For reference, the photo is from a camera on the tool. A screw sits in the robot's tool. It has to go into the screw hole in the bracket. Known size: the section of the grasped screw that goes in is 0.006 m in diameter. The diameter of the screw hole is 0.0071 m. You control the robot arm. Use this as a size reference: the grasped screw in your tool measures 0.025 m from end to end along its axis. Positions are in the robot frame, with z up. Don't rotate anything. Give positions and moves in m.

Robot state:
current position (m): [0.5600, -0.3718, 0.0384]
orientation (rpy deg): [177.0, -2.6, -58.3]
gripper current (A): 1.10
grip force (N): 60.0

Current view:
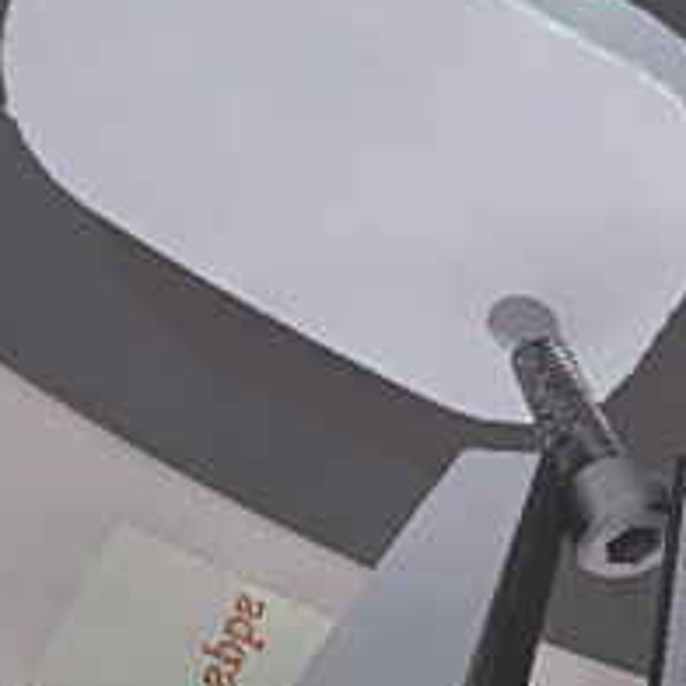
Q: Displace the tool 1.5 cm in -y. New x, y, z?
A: [0.5600, -0.3868, 0.0384]
